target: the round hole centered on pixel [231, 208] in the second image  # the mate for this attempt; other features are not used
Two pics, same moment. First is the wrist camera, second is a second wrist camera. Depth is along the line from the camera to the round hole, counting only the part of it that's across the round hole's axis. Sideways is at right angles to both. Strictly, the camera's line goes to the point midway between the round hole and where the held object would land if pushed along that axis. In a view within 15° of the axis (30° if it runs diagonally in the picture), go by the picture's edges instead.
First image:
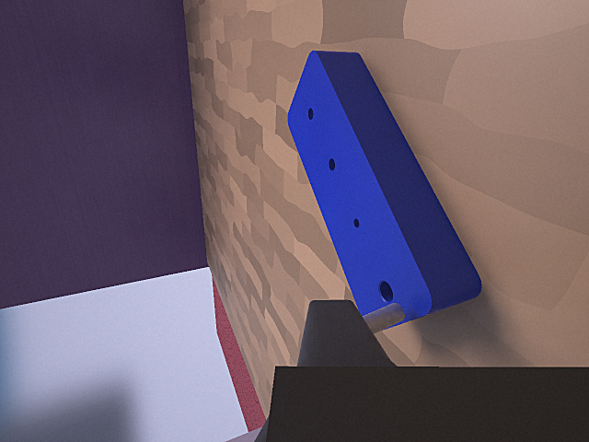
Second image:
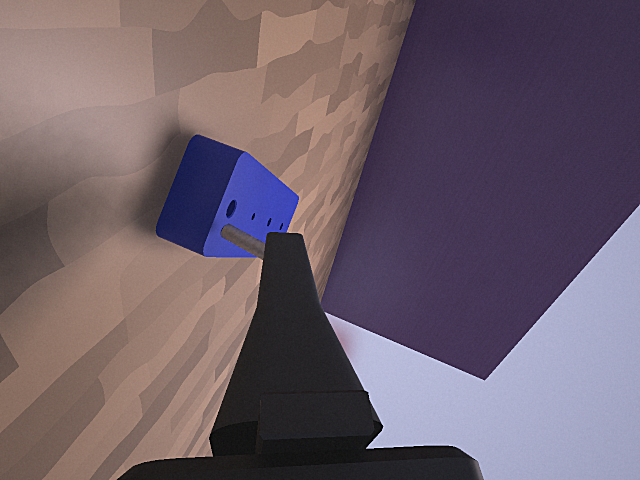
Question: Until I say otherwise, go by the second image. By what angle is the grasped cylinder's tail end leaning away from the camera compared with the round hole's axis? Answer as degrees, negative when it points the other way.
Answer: -5
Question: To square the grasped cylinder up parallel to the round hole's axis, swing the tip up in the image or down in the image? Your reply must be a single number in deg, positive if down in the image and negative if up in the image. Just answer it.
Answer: +6
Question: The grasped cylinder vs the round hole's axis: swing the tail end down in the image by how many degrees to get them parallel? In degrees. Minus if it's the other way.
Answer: -6
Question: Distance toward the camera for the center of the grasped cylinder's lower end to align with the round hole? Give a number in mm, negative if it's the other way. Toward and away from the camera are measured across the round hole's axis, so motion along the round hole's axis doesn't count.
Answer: -7
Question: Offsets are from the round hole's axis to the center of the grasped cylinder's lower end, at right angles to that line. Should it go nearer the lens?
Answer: No
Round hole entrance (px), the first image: (385, 291)
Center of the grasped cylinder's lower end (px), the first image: (398, 311)
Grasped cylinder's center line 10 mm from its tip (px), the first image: (374, 322)
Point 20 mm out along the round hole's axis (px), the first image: (333, 306)
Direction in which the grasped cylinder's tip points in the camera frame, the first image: [0.85, -0.18, 0.49]
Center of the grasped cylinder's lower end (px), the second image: (224, 229)
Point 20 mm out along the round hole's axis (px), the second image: (278, 227)
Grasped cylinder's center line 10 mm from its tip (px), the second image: (247, 242)
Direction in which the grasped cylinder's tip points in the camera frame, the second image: [-0.86, -0.45, 0.23]
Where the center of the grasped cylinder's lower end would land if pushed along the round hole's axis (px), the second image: (215, 226)
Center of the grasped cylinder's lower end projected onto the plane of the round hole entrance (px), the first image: (408, 308)
